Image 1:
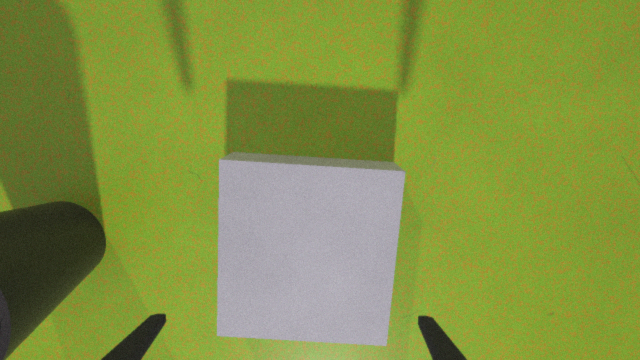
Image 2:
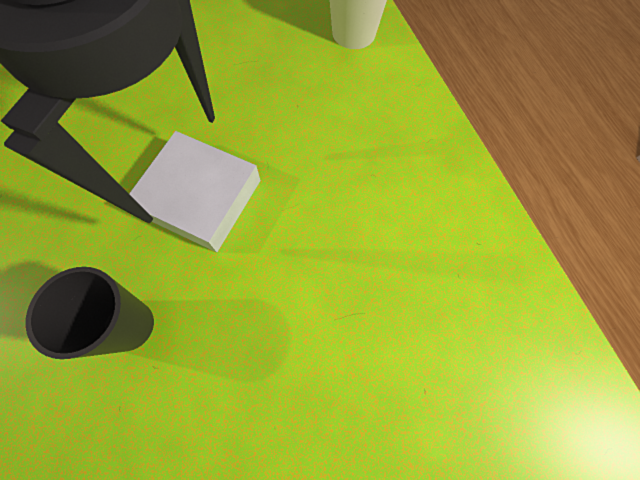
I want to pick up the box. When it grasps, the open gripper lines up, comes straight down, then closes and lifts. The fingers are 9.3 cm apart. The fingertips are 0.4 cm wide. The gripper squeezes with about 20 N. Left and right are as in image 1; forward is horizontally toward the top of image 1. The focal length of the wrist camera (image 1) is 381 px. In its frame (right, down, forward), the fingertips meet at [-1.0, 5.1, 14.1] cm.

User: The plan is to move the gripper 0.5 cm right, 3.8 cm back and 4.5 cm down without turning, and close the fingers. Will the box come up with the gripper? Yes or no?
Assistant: No

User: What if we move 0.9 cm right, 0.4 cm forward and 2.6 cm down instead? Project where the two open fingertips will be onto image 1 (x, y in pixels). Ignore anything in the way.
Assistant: [210, 277] and [425, 279]

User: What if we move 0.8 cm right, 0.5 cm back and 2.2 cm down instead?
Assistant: [205, 300] and [422, 301]
